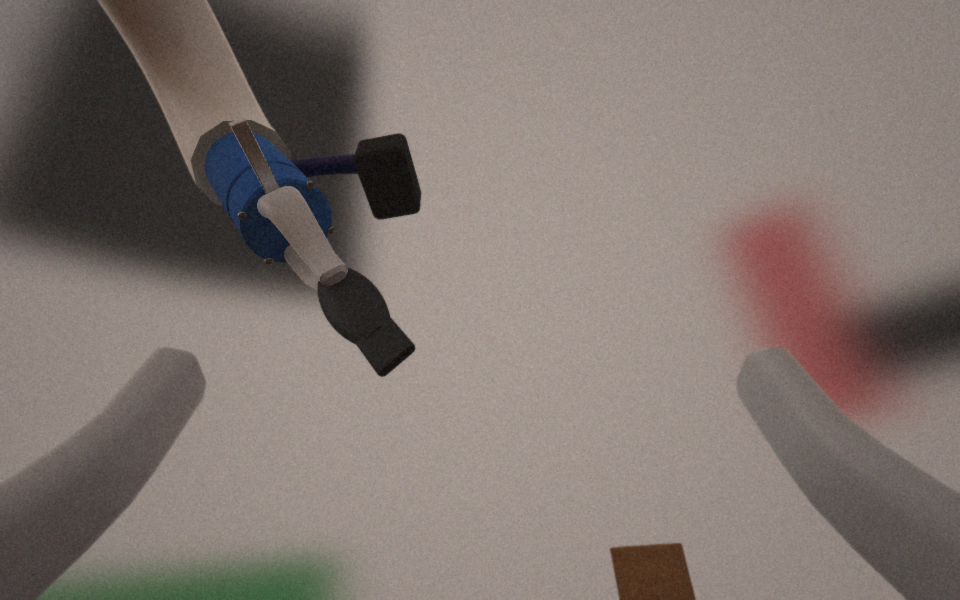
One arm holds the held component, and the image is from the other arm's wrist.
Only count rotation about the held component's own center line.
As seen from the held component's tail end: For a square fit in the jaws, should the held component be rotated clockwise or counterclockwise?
counterclockwise

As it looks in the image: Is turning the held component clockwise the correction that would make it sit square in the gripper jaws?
yes

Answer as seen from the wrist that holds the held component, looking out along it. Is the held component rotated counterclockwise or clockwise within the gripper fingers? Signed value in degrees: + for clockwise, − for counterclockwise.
13

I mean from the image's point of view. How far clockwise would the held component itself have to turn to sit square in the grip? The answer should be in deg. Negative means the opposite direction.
13
